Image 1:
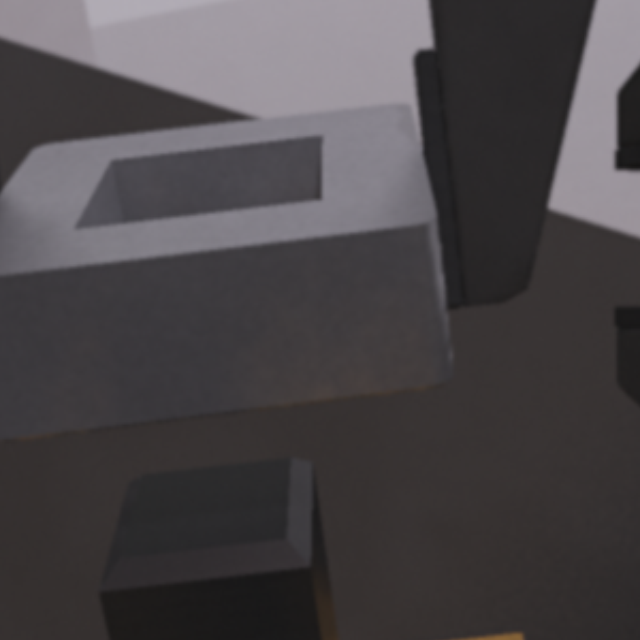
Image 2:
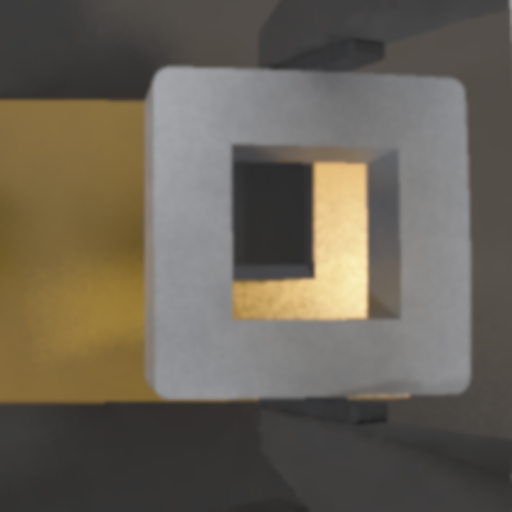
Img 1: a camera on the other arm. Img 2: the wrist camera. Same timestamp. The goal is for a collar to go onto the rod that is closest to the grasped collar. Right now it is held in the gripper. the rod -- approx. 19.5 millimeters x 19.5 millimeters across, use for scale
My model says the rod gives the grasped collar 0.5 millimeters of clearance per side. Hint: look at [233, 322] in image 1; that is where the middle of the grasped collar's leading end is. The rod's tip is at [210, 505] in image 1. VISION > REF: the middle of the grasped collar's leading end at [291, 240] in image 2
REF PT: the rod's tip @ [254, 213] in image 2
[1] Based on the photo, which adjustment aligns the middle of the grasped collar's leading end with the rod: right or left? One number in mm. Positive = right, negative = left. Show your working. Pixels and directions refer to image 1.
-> Leading end at [233, 322], rod at [210, 505]
Gap along the axis ≈ 18.4 mm
Pushed straight on, it lands at [261, 490]
Its miss has a component of 52.8 px right
Scale that way ≈ 10.3 px/mm
Offset = 52.8 / 10.3 = 5.1 mm
=> -5.1
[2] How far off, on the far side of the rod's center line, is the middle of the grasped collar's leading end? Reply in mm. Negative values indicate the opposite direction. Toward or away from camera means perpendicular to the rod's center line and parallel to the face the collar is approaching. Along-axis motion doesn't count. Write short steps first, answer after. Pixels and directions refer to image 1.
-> Leading end at [233, 322], rod at [210, 505]
Gap along the axis ≈ 18.4 mm
Pushed straight on, it lands at [261, 490]
Its miss has a component of 4.5 px farther from the camera
Scale that way ≈ 5.08 px/mm
Offset = 4.5 / 5.08 = 0.9 mm
=> 0.9
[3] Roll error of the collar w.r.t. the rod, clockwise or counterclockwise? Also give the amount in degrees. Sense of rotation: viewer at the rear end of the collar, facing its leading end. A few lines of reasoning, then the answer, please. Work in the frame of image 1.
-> Across its leading end, its midline runs from [27, 347] to [438, 296]
Matched to the rod, that would run from [27, 347] to [438, 296]
So it's rolled about 0°
=> 0°
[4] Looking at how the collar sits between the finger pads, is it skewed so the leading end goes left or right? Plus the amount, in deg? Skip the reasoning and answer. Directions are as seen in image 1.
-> right, 1°
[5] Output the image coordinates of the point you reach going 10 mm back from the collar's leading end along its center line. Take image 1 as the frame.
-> [215, 221]
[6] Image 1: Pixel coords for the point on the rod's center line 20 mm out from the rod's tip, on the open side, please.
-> [176, 318]
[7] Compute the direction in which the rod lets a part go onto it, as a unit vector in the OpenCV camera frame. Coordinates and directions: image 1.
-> [0.09, 0.92, 0.39]
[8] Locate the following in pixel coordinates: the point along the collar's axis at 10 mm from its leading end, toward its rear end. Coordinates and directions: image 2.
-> [309, 234]
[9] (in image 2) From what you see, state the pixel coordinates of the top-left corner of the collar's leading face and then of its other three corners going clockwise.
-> [144, 91], [426, 100], [430, 385], [144, 389]
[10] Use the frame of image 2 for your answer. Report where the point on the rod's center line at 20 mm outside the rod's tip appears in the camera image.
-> [282, 201]
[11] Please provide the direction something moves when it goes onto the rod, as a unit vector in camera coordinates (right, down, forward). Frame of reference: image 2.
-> [-0.06, 0.00, 1.00]
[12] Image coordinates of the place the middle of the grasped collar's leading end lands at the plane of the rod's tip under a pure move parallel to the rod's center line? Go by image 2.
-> [265, 246]
